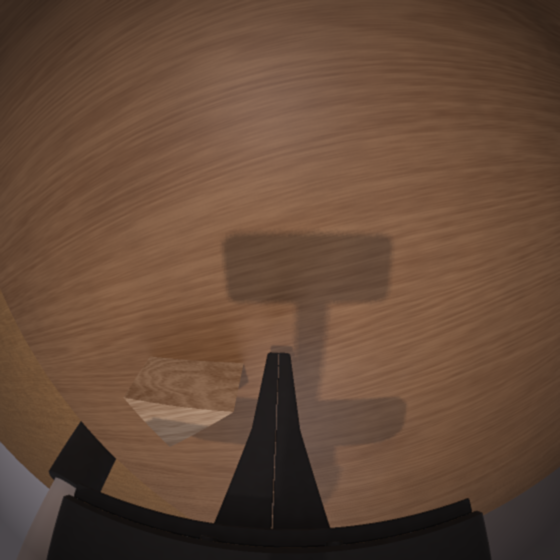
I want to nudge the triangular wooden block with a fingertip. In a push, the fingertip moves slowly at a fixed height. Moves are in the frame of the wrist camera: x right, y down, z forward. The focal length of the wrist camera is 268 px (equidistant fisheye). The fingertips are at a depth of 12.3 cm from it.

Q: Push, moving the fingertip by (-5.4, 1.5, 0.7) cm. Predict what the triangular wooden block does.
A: It slides along with almost no turn.
